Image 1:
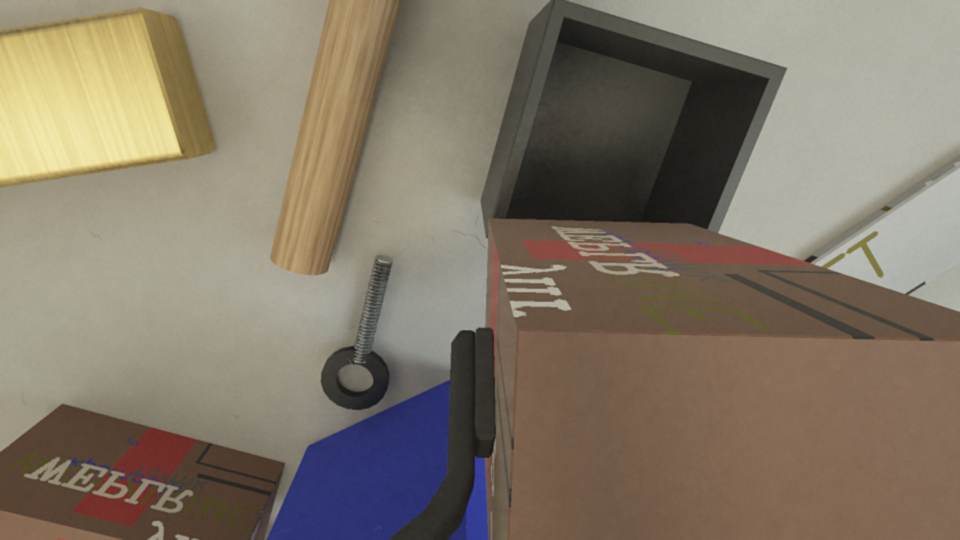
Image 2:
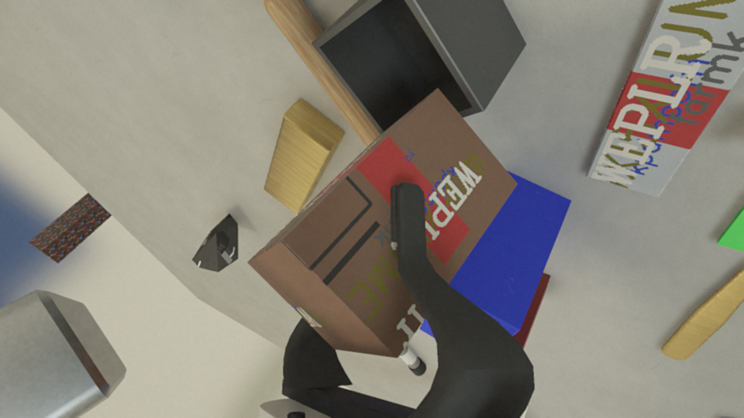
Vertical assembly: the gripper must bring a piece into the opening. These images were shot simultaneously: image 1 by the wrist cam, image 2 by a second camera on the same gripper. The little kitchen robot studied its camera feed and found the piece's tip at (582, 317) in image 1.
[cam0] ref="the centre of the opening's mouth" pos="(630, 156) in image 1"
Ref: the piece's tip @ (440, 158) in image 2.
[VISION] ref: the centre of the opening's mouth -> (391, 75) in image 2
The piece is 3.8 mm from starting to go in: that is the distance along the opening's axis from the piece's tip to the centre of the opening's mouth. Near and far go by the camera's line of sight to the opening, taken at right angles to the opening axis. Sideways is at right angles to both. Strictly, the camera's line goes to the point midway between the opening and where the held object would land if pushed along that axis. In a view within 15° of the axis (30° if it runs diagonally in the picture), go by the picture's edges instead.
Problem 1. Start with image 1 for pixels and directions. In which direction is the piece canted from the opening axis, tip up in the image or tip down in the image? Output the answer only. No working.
down

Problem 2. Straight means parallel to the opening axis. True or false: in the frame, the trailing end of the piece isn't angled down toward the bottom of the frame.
True

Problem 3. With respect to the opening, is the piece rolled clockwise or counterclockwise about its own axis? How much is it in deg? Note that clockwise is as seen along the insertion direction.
counterclockwise, 13°

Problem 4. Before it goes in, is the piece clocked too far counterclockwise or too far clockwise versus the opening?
counterclockwise

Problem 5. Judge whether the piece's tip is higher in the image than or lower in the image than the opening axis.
lower

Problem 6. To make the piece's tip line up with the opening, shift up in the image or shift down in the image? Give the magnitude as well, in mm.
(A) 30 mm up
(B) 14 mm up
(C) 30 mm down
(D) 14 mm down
A

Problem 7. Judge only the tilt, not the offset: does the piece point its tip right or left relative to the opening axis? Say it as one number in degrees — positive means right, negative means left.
1

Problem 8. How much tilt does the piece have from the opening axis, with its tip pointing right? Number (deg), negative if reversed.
1

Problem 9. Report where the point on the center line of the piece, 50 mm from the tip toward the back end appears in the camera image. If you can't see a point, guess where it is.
(676, 457)

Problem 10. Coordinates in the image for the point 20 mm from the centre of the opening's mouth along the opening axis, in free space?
(669, 172)

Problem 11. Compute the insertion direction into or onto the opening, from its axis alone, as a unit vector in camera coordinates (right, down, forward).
[-0.02, -0.32, 0.95]

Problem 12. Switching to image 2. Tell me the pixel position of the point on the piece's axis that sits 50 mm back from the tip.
(349, 263)

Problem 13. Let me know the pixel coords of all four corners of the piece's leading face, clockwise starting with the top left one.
(377, 137), (438, 87), (518, 183), (443, 212)

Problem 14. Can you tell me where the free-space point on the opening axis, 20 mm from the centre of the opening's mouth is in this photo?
(357, 114)

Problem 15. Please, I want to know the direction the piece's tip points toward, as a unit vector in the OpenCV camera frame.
[0.59, -0.64, 0.48]

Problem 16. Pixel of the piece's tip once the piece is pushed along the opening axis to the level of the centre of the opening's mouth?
(445, 151)

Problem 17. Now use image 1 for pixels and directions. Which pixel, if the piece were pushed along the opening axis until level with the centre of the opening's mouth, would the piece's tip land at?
(578, 309)

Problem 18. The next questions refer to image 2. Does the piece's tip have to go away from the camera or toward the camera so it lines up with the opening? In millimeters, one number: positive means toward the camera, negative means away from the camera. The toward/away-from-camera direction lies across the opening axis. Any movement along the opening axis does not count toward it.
13
